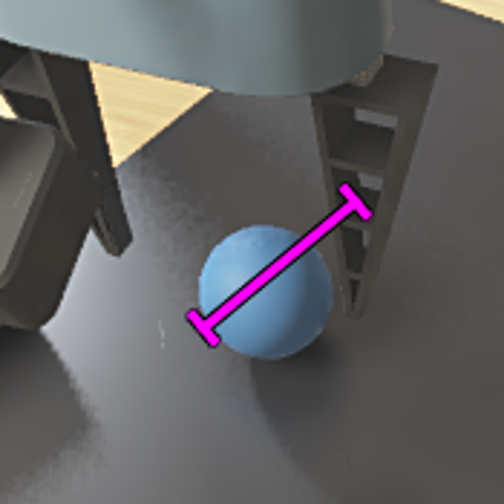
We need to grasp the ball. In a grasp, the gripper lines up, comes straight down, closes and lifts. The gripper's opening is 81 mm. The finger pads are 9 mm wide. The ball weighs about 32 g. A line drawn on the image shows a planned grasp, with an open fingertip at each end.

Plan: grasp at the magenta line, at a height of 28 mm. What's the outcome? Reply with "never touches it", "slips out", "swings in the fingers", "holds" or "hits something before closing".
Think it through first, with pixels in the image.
Open fingertips: (203, 328) and (355, 201)
Way in: clear.
The fingers overlap it by 18 mm from their tips.
Width at the pads: 44 mm
Once gripped, the pads press on it about 10° from head-on.
Weight: about 32 g
Center of mass: (266, 292), 2 mm horizontally from the middle of where it's gripped
The pads can hold that.
Answer: holds
